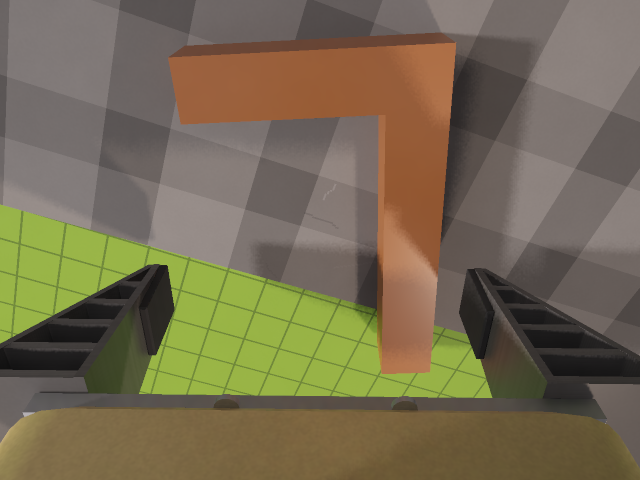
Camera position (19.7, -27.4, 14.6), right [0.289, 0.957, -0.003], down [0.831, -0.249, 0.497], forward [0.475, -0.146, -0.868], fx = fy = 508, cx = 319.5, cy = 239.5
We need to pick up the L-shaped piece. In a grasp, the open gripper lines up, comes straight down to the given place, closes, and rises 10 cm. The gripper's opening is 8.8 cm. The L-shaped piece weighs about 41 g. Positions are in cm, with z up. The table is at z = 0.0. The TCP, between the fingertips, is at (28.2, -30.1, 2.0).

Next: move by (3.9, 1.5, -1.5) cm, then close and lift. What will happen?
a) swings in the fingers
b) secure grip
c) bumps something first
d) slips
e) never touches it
b
